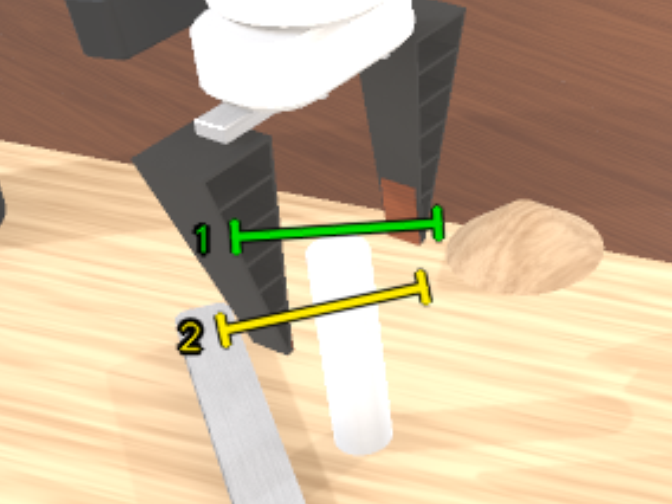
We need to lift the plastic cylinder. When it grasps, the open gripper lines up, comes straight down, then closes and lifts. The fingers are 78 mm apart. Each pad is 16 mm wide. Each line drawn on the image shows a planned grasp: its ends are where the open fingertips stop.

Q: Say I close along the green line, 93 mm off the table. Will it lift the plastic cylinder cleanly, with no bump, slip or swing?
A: No
